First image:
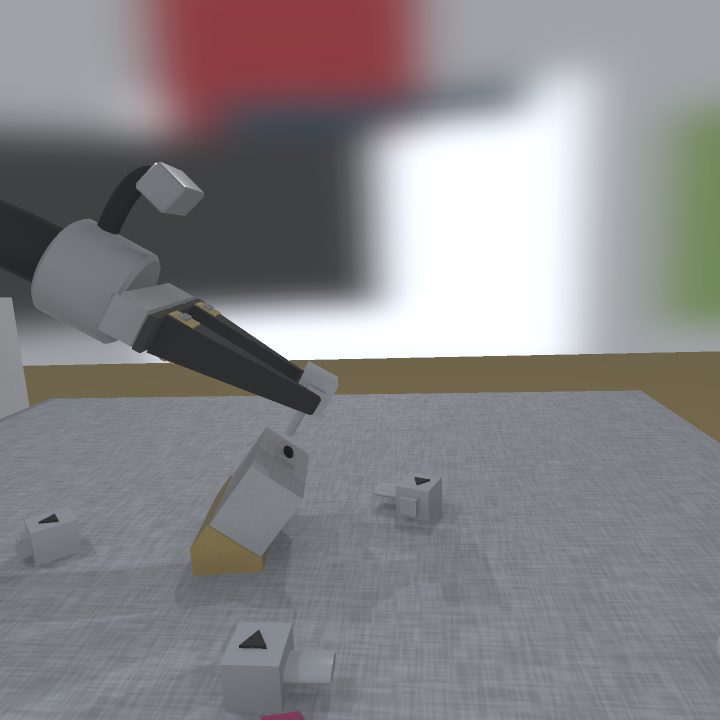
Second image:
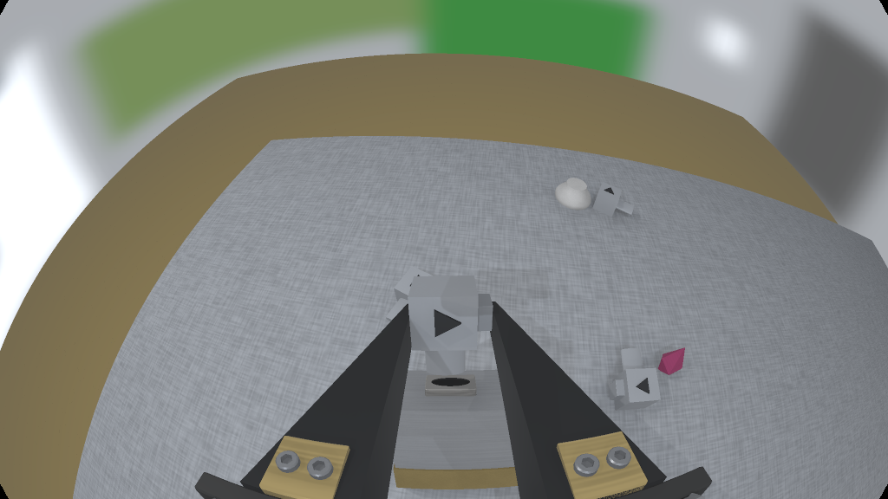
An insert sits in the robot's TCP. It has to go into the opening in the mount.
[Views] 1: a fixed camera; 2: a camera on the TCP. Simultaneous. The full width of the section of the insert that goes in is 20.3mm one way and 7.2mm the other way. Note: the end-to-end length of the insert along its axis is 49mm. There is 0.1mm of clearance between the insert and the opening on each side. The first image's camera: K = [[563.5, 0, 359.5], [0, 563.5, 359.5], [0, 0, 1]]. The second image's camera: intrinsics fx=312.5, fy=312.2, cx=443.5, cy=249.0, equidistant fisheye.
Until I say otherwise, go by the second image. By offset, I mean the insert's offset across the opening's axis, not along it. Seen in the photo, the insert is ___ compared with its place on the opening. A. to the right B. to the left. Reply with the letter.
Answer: B
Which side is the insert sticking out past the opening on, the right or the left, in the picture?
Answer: left
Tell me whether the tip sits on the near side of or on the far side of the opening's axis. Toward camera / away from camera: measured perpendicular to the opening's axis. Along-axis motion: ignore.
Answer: near side
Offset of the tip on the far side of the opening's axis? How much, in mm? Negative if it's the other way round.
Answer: -7
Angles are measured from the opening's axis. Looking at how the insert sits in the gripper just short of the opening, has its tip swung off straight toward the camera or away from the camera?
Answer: Its tip has swung 6° away from the camera.
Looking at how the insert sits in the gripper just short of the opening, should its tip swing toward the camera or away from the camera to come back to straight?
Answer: Its tip should swing 6° toward the camera.
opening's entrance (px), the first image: (288, 451)
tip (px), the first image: (289, 431)
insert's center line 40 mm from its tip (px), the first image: (316, 384)
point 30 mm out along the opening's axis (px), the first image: (312, 418)
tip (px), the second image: (445, 371)
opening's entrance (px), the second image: (450, 381)
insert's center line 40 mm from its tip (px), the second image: (443, 304)
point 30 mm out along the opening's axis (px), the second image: (450, 335)
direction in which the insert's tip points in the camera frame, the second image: [0.02, 0.96, 0.28]
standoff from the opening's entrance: 12 mm
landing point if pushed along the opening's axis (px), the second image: (445, 389)
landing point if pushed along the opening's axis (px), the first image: (280, 445)
